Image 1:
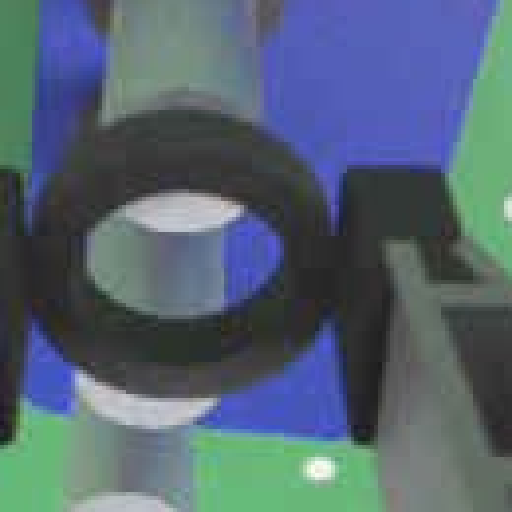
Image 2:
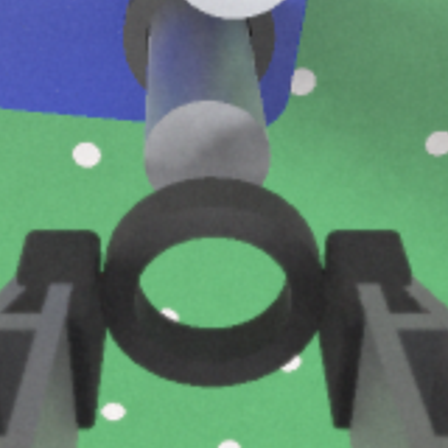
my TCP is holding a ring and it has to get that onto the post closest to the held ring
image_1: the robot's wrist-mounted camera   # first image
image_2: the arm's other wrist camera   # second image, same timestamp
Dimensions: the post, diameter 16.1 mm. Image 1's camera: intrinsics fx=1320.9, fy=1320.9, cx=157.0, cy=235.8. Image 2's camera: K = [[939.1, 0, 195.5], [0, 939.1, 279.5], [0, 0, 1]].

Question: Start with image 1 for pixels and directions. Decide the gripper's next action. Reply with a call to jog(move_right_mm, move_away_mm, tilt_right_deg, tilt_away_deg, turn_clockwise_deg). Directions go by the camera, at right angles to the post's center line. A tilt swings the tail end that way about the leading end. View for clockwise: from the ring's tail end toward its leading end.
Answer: jog(0.0, 4.4, -1, 0, 0)
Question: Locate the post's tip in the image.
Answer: [181, 163]
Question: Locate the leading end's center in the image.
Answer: [180, 236]
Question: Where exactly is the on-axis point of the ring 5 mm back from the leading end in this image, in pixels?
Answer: [181, 273]
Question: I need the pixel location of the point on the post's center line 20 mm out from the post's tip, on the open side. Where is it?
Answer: [179, 295]
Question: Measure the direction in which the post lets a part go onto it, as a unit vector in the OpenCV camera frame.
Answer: [0.02, -0.58, 0.81]
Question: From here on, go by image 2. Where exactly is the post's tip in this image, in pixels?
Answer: [207, 159]
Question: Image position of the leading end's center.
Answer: [212, 269]
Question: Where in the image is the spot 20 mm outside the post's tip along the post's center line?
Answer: [213, 248]
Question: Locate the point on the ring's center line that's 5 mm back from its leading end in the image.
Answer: [212, 295]
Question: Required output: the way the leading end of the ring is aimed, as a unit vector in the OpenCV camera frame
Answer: [0.00, -0.59, 0.81]
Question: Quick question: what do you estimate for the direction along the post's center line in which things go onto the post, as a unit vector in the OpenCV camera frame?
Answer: [-0.02, -0.59, 0.81]
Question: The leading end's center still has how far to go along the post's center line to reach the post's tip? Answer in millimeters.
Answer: 17.8 mm
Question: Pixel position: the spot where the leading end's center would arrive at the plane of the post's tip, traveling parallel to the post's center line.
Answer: [207, 189]
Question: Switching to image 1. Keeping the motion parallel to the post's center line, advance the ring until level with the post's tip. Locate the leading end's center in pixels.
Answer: [181, 123]
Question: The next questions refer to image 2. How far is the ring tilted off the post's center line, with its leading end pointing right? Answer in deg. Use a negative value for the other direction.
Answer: 1
